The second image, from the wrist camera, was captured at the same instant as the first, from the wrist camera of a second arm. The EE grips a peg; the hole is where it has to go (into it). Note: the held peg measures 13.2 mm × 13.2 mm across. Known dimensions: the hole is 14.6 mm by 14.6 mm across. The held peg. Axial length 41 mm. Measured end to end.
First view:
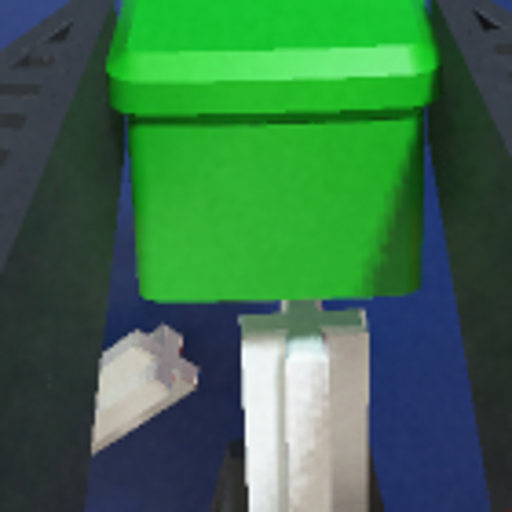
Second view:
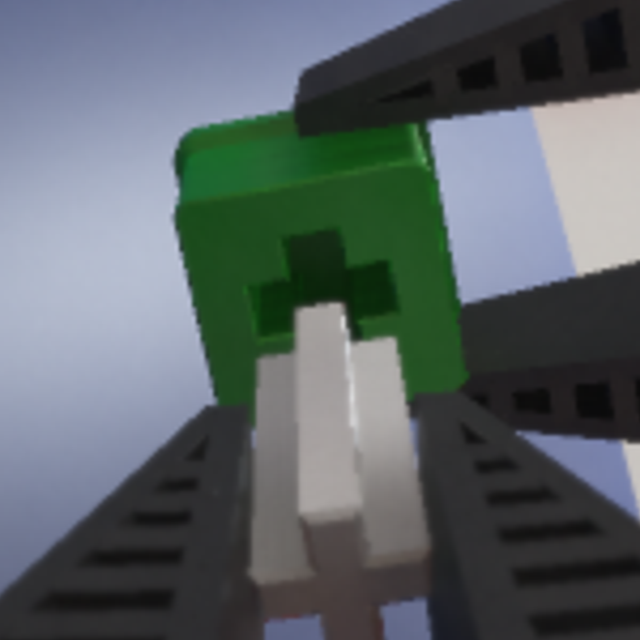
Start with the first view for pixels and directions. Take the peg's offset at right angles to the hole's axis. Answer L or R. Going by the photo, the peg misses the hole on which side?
R
